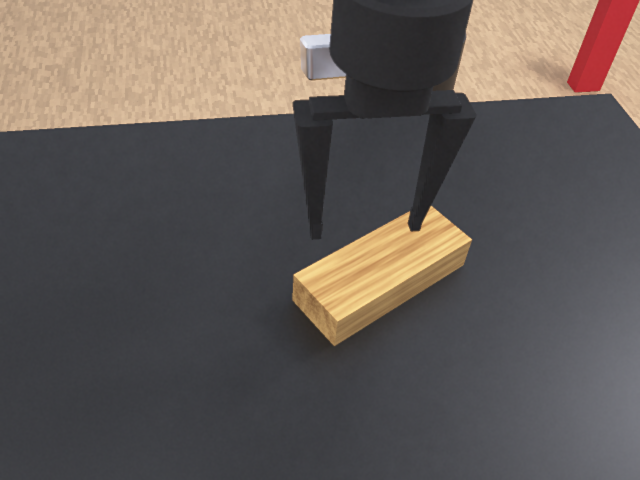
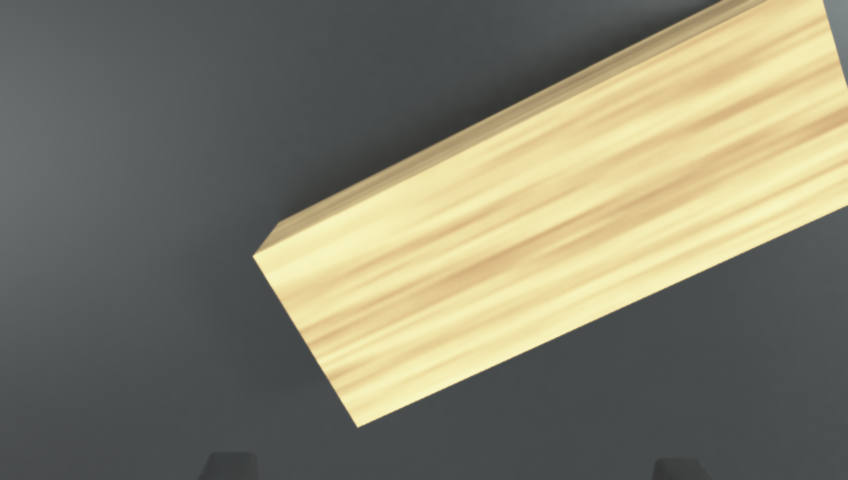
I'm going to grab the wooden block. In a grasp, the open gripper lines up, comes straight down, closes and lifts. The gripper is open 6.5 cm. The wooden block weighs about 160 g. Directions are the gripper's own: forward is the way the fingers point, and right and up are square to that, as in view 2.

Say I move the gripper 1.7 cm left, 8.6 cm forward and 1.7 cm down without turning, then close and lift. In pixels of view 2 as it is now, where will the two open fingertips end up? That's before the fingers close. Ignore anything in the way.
[271, 336] and [484, 341]

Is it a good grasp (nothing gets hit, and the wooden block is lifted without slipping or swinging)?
No.

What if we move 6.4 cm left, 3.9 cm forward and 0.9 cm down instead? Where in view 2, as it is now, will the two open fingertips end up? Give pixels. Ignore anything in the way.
[14, 394] and [305, 399]

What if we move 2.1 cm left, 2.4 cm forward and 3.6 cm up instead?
[165, 224] and [516, 233]

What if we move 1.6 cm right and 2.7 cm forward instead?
[366, 391] and [676, 396]

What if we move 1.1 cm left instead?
[190, 475] and [584, 479]

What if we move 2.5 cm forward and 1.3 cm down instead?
[288, 449] and [598, 453]
